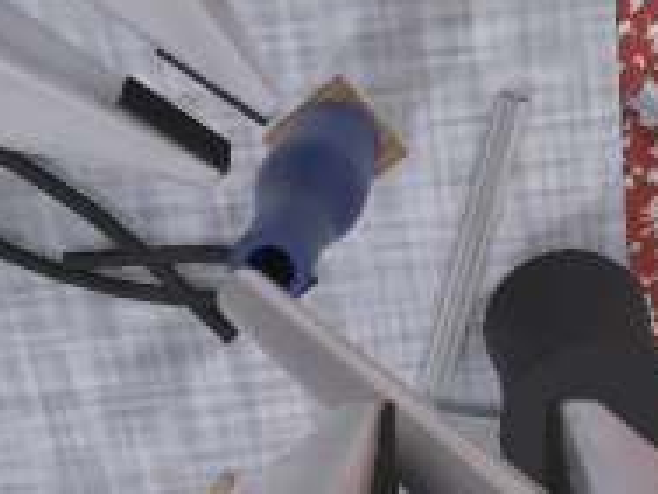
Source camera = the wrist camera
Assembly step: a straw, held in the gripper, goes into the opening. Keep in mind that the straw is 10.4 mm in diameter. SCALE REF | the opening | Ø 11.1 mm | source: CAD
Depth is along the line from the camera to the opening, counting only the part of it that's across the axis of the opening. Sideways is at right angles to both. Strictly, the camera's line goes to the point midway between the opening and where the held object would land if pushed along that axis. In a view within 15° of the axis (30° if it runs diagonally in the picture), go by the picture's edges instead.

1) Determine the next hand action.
Tilt the straw's back end 21° left and 18° to the far side, pivoting on its tip. Shift the straw 2.1 mm right and 3.6 mm to the far side. Then guide it straight in.
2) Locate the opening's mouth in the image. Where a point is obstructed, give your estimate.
[270, 269]
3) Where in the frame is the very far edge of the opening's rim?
[258, 290]
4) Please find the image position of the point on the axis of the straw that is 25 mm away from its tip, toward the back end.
[286, 331]
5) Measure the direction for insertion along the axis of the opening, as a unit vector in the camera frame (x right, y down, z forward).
[-0.02, -0.31, 0.95]
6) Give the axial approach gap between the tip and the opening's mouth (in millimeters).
25.9
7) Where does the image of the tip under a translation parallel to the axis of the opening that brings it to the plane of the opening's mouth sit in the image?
[268, 251]
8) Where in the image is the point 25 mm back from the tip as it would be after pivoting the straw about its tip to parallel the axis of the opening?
[215, 348]
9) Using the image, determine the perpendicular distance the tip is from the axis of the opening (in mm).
4.1
